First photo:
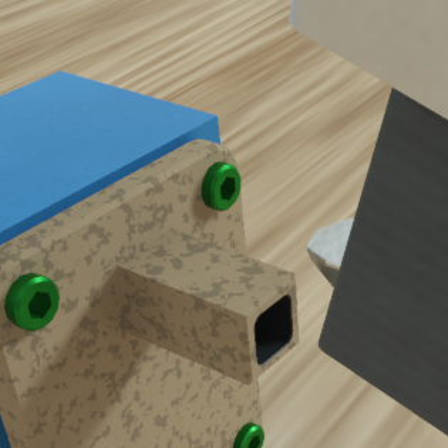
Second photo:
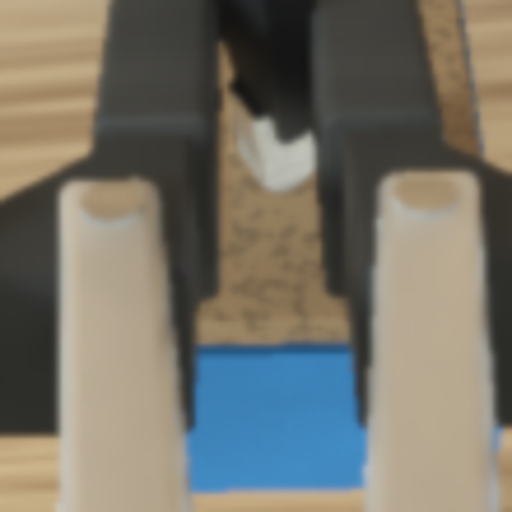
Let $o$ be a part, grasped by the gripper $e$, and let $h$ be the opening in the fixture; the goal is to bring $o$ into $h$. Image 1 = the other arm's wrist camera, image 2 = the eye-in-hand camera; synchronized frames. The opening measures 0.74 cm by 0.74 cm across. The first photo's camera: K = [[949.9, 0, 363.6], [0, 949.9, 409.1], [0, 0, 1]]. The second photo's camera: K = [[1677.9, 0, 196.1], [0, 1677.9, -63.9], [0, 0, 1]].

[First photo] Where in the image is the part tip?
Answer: (314, 245)
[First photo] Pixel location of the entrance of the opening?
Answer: (274, 330)
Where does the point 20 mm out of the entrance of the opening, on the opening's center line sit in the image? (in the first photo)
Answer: (412, 384)
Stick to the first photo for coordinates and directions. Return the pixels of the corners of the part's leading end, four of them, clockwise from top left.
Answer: (317, 228), (322, 242), (311, 261), (305, 247)
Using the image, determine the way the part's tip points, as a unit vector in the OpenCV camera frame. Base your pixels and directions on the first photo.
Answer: [-0.88, -0.34, 0.33]
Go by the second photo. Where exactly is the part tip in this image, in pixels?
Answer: (283, 179)
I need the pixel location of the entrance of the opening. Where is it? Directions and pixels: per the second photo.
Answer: (277, 113)
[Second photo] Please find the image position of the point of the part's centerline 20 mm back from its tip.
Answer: (262, 36)
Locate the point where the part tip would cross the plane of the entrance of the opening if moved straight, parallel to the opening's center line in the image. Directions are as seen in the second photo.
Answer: (284, 221)
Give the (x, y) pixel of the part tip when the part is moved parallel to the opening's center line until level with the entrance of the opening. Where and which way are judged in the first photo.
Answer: (264, 228)
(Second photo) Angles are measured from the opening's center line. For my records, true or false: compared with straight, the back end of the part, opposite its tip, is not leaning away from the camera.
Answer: False
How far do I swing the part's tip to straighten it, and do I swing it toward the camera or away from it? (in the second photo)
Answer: 3°, away from the camera
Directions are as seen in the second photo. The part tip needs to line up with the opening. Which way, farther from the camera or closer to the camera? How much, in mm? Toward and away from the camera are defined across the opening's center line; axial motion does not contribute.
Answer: farther, 14.4 mm
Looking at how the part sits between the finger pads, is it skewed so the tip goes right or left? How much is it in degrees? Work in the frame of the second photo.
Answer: right, 5°
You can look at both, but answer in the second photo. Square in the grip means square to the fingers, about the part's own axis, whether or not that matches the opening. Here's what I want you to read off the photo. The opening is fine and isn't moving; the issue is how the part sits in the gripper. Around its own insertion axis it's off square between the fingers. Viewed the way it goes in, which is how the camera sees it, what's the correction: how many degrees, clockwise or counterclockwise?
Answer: 26 degrees clockwise
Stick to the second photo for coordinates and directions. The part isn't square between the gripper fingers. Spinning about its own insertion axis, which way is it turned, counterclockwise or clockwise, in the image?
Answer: counterclockwise
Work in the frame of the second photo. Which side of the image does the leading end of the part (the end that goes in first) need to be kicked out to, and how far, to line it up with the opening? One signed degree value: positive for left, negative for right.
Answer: 5°
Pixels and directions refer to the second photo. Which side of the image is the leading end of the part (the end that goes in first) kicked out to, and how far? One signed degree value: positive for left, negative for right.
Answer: -5°
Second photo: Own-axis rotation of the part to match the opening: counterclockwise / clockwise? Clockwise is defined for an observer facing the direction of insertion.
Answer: clockwise
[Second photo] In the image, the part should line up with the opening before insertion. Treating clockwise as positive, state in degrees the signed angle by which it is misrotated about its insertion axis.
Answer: -26°
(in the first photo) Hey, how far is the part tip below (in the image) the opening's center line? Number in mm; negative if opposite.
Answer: -11.0
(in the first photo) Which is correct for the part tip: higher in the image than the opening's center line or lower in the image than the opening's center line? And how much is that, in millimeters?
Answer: higher, 11.0 mm
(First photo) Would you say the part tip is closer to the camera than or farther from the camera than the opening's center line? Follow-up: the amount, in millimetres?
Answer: closer, 9.4 mm
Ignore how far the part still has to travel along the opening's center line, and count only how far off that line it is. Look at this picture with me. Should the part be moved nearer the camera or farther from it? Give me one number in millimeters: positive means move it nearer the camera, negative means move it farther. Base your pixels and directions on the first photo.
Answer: -9.4 mm
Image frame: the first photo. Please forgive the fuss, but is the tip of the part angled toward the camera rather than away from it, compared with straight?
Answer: Yes
